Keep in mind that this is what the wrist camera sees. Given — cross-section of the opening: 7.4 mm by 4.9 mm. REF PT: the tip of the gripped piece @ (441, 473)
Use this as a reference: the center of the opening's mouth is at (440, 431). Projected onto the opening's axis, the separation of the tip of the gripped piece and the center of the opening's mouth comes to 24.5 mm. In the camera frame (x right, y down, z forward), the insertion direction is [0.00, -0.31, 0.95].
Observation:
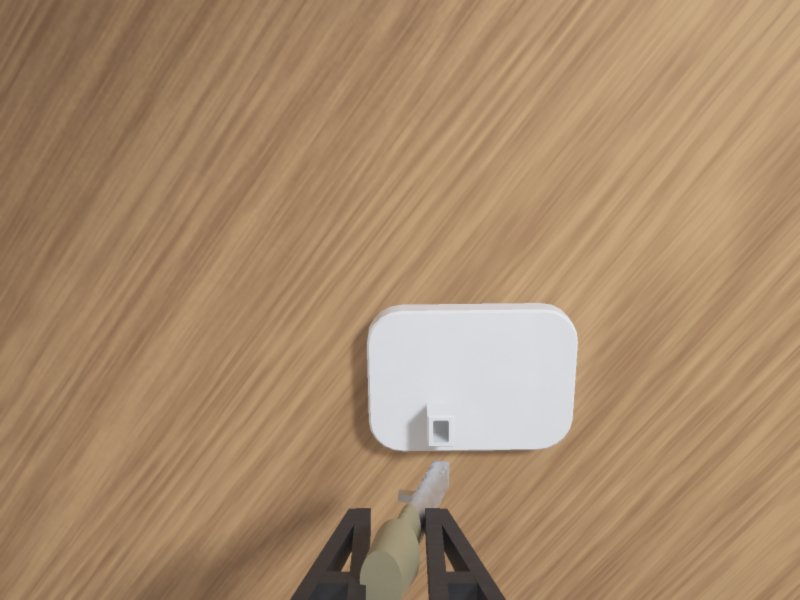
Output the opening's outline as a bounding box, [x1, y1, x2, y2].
[432, 420, 449, 442]
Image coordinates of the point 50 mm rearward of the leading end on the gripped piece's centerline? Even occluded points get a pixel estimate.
(395, 556)
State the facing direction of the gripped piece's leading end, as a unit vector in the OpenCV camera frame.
[0.24, -0.11, 0.96]
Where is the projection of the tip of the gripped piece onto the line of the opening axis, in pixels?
(445, 475)
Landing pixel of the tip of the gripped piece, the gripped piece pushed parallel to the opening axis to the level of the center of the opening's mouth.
(436, 430)
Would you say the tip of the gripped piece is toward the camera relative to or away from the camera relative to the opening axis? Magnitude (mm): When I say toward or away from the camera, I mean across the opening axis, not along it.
toward, 0.7 mm
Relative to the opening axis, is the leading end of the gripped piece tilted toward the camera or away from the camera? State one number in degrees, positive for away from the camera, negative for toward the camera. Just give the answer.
13
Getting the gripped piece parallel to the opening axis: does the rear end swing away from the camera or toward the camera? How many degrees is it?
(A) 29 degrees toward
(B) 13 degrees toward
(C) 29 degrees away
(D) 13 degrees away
D
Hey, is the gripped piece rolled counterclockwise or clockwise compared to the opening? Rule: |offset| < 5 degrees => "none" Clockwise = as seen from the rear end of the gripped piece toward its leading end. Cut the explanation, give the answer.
none
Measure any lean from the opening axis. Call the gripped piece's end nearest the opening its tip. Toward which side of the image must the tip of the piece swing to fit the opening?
Left
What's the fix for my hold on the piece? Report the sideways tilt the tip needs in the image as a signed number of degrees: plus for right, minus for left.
-13°
